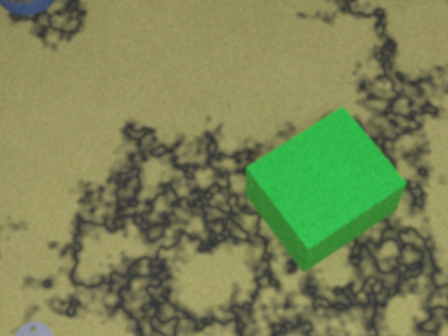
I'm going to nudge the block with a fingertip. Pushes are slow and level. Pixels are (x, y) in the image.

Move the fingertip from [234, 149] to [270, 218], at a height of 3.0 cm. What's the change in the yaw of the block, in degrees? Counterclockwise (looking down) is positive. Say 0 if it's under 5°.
34

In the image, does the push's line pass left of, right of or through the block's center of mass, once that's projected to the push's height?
Left of it

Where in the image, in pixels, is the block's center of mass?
[323, 189]

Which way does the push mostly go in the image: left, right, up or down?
down
